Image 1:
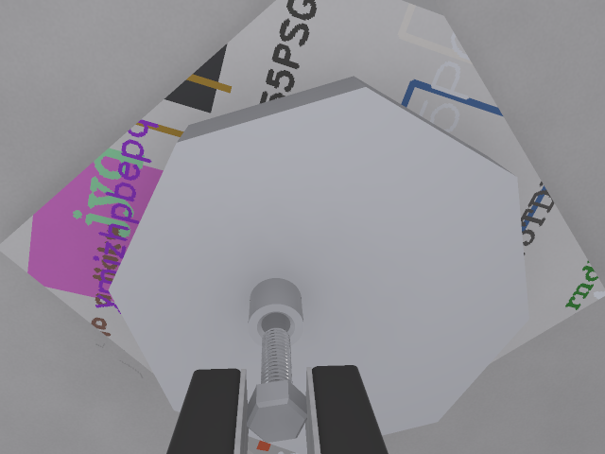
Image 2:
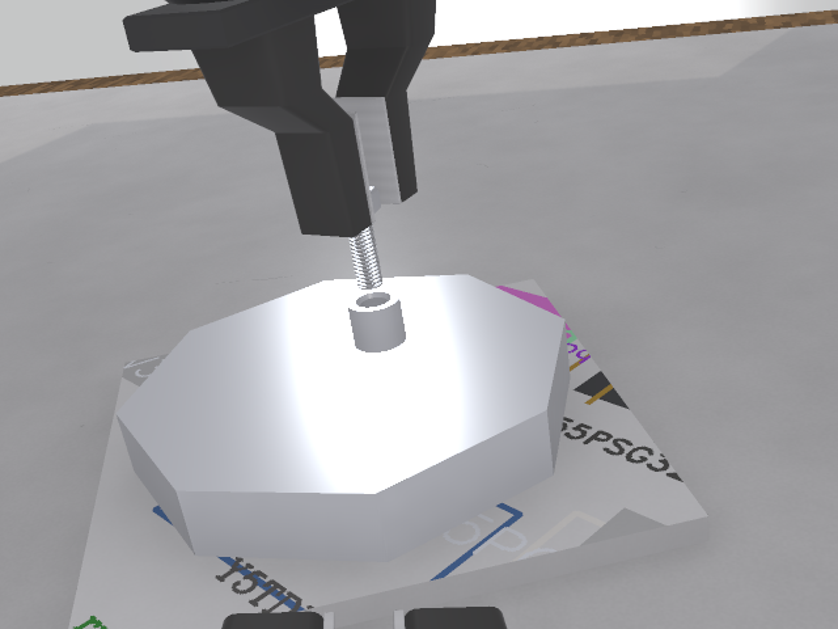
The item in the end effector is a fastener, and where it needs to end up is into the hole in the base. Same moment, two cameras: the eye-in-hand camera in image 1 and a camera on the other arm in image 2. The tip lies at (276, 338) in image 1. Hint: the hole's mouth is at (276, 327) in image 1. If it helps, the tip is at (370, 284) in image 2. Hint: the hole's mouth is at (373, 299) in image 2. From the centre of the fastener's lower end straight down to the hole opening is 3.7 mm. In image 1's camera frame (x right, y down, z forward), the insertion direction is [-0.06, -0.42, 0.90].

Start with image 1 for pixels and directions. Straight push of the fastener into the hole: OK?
Yes. It's lined up and straight, so guide it straight in.
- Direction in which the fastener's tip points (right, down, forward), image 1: [-0.06, -0.42, 0.90]
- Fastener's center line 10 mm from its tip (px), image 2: (363, 244)
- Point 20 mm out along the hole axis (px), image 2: (358, 217)
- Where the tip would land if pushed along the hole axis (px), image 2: (373, 299)
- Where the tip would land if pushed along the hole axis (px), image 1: (276, 327)
